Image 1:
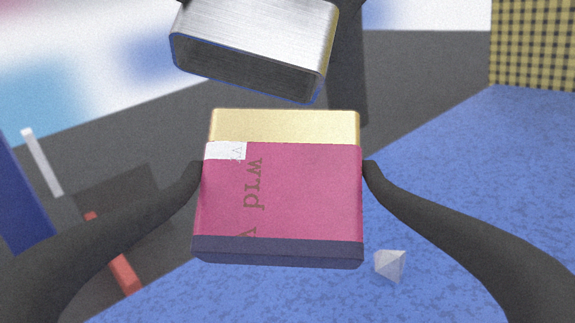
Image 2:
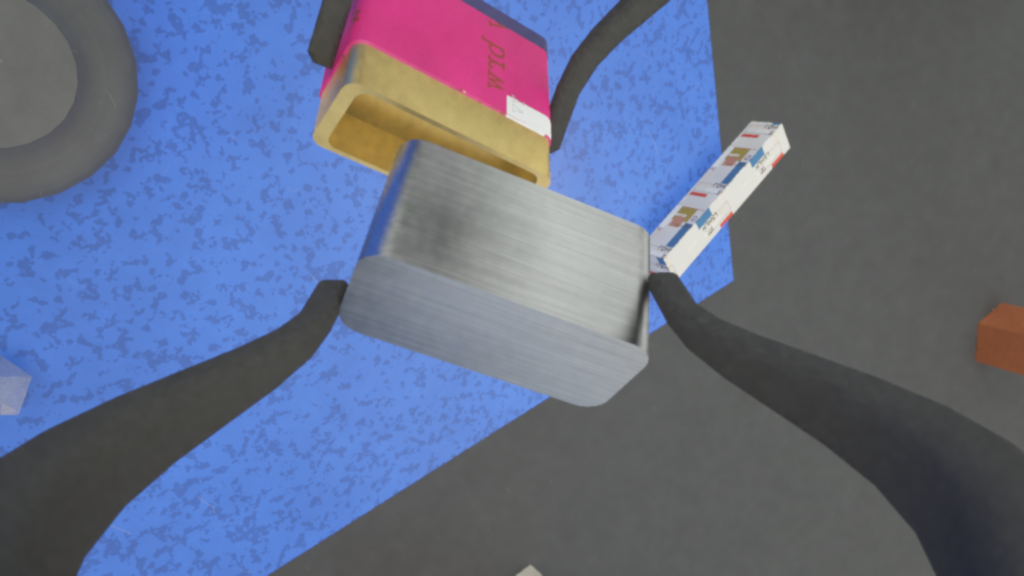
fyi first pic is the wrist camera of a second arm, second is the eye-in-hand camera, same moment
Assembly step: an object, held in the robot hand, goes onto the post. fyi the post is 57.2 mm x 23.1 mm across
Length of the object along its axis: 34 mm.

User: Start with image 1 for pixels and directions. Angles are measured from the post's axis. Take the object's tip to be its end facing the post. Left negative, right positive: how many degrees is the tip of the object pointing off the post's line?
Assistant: -9°
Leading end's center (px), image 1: (245, 72)
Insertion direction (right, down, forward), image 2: [0.00, -0.83, 0.55]
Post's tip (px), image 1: (286, 123)
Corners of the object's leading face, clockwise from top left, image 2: (404, 130), (659, 232), (603, 297), (374, 212)
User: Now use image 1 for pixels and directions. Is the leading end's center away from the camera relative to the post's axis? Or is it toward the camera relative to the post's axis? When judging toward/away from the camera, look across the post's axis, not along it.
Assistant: Toward
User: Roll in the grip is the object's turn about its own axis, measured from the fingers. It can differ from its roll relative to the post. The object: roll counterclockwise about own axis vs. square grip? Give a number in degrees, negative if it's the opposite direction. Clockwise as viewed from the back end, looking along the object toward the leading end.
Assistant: -22
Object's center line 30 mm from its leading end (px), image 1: (263, 14)
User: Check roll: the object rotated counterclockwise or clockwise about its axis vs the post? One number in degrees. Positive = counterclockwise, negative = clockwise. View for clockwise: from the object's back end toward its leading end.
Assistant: 13
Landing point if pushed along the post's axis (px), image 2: (513, 165)
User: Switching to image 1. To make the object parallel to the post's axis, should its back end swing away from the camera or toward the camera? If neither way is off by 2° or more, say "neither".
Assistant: neither
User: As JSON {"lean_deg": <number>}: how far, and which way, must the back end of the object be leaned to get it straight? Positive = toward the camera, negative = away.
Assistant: {"lean_deg": -2}
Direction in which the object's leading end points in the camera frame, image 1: [-0.22, 0.91, -0.36]
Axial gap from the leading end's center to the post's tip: 18 mm
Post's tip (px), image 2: (436, 161)
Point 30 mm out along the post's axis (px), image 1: (289, 62)
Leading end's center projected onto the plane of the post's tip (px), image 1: (241, 111)
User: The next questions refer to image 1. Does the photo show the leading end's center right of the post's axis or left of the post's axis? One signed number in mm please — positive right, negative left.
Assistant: -18
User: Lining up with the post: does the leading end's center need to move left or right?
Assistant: Right
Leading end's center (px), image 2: (513, 222)
